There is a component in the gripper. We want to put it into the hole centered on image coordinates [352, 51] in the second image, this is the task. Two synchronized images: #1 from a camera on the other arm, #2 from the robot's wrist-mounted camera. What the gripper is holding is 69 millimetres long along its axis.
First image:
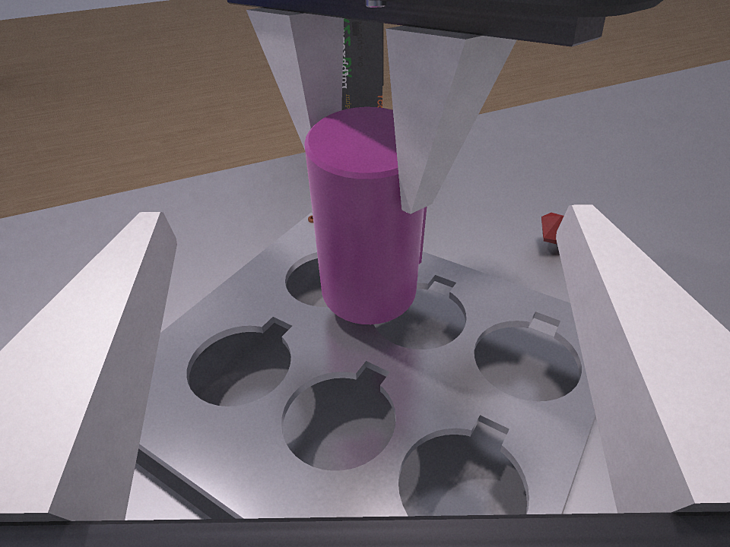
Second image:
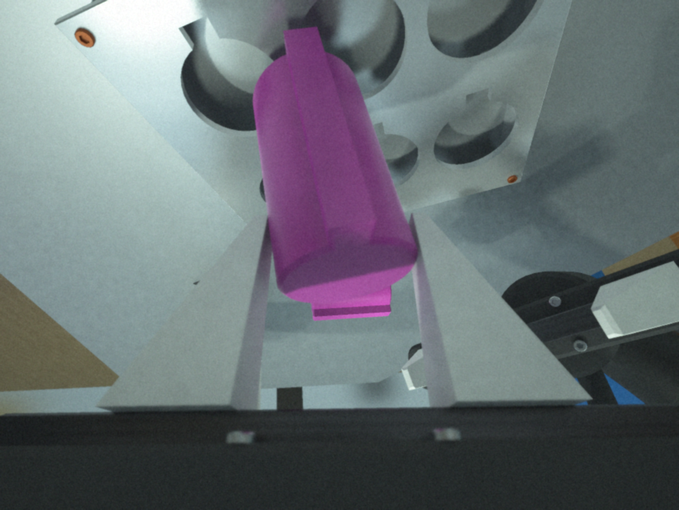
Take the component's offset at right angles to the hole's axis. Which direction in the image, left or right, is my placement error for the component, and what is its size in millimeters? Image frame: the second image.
Left, 18.3 mm
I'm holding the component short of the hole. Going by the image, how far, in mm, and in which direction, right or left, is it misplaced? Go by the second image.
18.3 mm, left
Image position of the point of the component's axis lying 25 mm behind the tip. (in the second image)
(319, 153)
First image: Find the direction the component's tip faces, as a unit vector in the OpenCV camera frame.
[0.01, 0.67, 0.74]
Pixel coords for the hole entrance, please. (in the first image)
(418, 313)
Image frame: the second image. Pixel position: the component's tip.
(306, 101)
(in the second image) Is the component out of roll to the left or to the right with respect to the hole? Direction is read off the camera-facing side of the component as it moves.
right
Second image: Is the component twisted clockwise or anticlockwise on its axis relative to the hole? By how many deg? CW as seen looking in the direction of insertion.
16 degrees clockwise
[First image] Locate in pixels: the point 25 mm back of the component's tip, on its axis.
(368, 243)
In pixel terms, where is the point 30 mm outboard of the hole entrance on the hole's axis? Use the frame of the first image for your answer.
(422, 255)
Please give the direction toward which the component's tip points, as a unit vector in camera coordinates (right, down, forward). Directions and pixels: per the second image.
[-0.21, -0.88, 0.44]
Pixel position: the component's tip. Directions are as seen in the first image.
(368, 288)
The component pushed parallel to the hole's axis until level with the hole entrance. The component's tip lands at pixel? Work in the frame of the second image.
(305, 86)
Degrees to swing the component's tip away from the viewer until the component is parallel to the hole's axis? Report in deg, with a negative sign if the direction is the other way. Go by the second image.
5
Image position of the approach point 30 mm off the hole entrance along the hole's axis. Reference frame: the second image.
(365, 105)
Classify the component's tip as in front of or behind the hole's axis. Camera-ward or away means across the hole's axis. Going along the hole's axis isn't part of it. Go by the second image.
behind
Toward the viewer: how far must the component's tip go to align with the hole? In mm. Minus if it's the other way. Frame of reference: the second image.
9.1
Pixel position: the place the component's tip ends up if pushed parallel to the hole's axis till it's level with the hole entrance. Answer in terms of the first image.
(369, 305)
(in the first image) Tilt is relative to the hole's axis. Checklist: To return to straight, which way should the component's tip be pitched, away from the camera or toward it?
The tip should be pitched 7° toward the camera.
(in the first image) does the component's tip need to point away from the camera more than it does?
no
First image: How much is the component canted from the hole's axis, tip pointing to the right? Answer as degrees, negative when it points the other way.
-1
